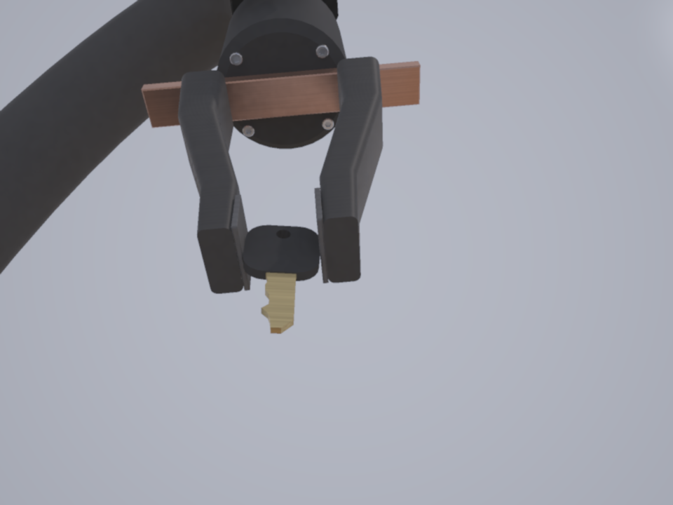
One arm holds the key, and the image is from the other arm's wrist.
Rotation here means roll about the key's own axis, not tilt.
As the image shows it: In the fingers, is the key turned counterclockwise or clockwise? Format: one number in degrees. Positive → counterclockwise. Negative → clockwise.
-8

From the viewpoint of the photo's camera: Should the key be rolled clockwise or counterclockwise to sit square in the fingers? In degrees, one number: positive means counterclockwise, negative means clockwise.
8
